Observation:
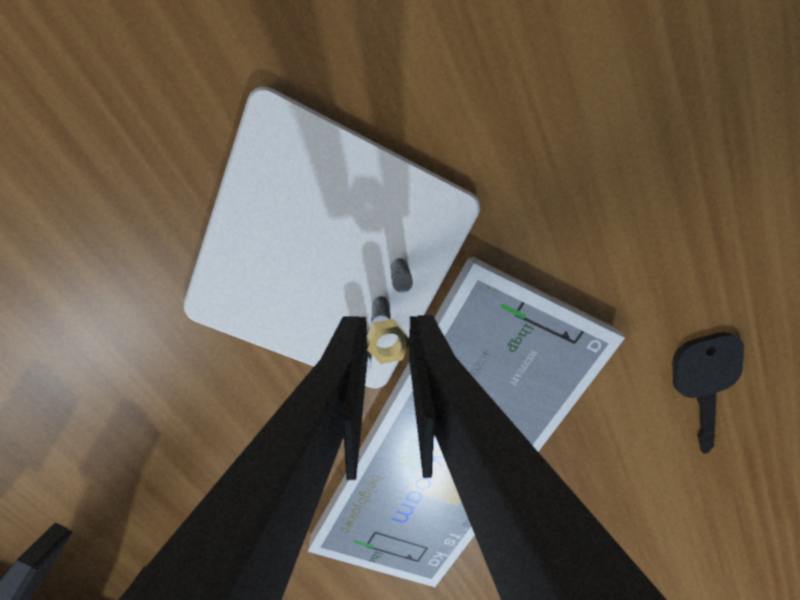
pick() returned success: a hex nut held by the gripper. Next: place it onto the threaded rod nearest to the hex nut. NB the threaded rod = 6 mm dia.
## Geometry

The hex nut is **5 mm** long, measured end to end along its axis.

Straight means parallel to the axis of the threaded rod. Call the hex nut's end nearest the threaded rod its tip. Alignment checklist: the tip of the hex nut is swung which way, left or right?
left

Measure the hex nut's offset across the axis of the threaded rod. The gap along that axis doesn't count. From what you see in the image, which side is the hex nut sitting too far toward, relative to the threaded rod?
The right

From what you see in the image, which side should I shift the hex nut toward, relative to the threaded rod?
The left

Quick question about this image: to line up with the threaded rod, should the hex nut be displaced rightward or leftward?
It should be displaced leftward.
